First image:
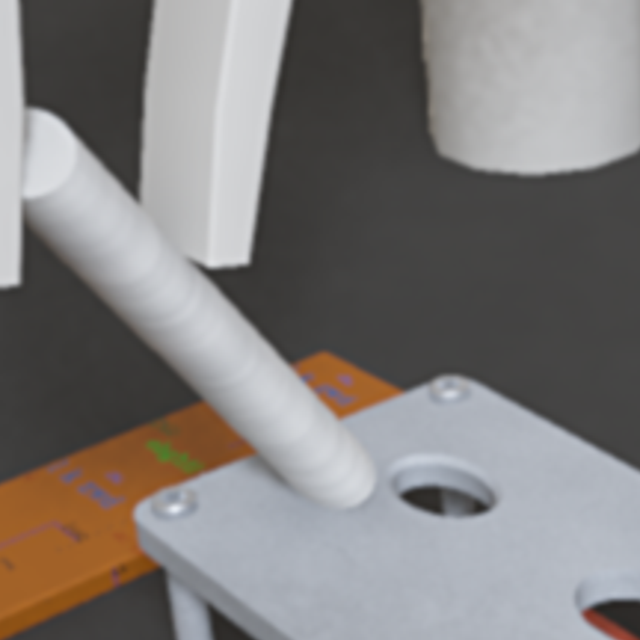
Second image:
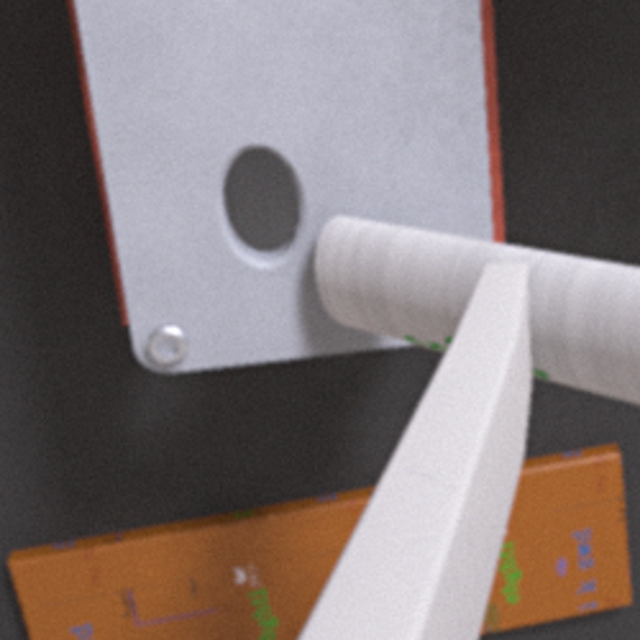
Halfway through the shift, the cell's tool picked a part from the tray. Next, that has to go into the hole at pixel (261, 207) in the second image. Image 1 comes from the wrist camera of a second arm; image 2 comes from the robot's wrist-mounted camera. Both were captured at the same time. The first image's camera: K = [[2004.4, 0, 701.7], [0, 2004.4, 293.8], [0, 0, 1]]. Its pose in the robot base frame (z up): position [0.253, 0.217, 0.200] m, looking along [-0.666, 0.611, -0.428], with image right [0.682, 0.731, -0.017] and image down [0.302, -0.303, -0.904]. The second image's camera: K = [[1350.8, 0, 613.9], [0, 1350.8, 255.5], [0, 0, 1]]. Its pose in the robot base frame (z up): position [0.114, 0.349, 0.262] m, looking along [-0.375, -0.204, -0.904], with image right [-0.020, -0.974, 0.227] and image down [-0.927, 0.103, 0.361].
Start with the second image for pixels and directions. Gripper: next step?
Swing the part's rear end 32.3 degrees left and 11.1 degrees away from the camera, pivoting on its tip. Move the part 13 mm left and 10 mm towards the camera. Then guide it straight in.
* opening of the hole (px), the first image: (443, 485)
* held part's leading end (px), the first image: (328, 467)
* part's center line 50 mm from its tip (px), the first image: (143, 276)
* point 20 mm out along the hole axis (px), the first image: (432, 362)
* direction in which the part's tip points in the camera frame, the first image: [0.32, 0.54, 0.78]
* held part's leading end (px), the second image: (344, 271)
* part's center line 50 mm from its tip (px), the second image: (555, 317)
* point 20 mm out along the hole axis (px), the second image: (260, 252)
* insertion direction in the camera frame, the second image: [-0.23, -0.36, 0.90]
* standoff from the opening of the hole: 3 mm
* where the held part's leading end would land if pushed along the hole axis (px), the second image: (343, 263)
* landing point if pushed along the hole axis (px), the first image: (331, 487)
